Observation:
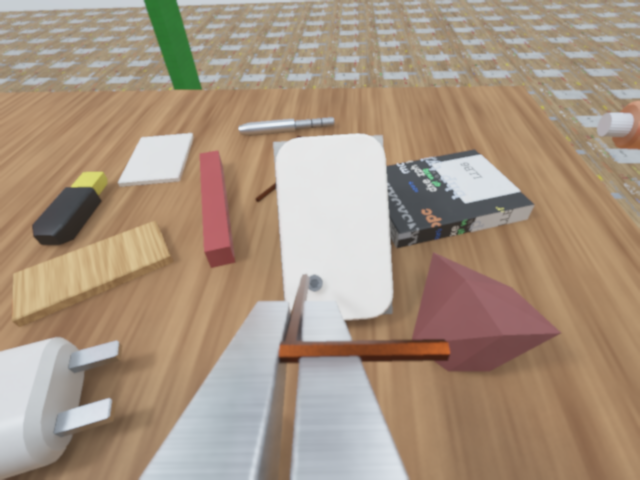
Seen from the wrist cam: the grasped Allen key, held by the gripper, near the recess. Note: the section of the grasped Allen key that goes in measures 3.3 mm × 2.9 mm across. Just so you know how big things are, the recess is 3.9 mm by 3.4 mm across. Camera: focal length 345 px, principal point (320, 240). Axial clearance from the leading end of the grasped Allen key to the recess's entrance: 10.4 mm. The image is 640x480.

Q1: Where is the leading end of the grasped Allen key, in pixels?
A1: (305, 277)
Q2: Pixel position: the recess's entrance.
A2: (314, 283)
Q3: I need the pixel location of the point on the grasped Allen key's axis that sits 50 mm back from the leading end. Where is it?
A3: (297, 316)
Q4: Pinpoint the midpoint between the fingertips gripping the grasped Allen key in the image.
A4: (297, 310)
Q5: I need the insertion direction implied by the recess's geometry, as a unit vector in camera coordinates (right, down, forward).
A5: [-0.01, -0.04, 1.00]
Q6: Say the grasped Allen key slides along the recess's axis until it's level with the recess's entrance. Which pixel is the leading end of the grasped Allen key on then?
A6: (305, 273)
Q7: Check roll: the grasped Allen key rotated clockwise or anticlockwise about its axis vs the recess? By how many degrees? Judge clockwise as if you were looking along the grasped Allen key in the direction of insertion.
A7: Can't tell exactly from this view: somewhere between 16° clockwise and 12° anticlockwise. I'd look again from closer, or from another side.
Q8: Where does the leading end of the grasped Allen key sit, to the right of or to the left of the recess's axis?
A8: Left
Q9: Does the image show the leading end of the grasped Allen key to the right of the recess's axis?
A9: No
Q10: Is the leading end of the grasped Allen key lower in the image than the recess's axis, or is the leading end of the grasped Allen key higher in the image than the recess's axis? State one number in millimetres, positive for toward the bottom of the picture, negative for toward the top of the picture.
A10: -3.9
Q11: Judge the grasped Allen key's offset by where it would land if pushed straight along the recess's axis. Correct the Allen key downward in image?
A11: Yes
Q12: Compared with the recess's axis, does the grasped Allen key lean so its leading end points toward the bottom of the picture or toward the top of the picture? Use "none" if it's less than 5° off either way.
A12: none
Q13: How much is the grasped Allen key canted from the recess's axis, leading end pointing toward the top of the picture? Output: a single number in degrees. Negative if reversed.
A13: 1
